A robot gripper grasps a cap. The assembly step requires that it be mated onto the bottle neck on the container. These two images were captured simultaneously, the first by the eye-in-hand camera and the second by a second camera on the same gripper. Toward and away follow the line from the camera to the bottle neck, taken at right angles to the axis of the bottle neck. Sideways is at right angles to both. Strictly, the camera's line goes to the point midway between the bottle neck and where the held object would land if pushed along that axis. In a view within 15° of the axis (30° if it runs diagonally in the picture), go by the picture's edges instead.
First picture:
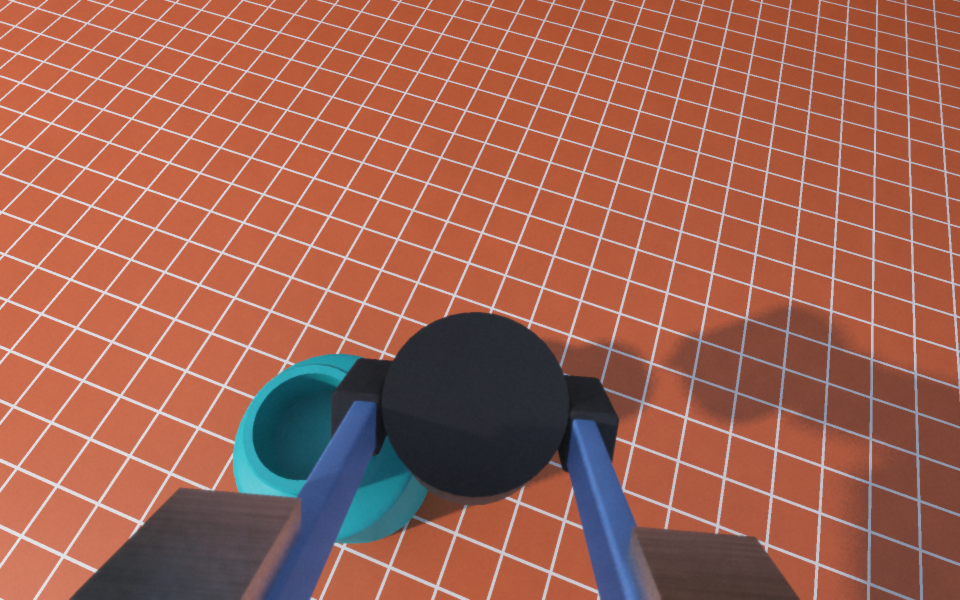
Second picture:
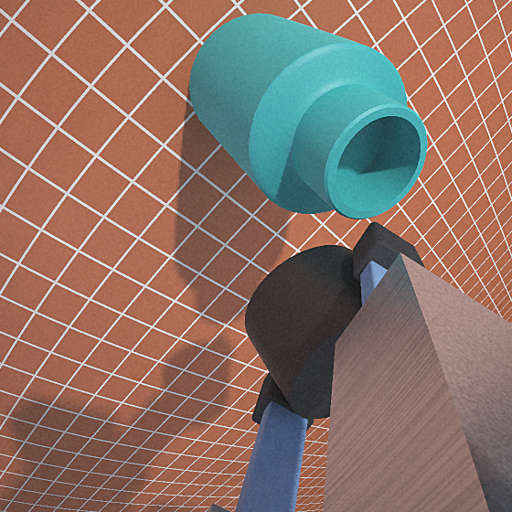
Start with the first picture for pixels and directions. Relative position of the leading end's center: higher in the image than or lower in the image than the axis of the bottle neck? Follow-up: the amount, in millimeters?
Lower, 0.1 mm
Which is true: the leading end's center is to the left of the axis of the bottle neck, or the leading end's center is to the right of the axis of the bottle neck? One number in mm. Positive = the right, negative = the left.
39.0
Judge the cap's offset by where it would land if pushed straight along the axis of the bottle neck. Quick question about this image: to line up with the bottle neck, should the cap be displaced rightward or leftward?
It should be displaced leftward.
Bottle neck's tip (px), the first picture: (307, 424)
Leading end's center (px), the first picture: (473, 423)
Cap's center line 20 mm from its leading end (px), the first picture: (475, 402)
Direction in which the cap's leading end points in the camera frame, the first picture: [-0.03, 0.43, 0.90]
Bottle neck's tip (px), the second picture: (380, 165)
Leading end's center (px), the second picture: (308, 302)
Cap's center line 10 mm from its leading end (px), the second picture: (327, 327)
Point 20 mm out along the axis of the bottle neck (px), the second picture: (438, 207)
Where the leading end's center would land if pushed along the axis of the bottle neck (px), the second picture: (303, 296)
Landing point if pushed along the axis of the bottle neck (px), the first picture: (473, 425)
